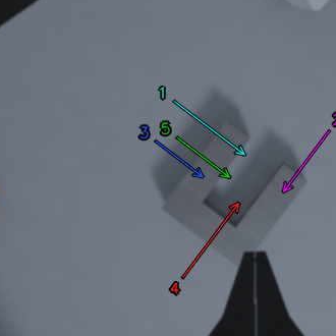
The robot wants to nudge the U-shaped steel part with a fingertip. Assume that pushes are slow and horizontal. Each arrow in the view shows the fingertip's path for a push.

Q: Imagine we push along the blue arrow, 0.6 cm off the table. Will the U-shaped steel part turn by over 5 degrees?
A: No.
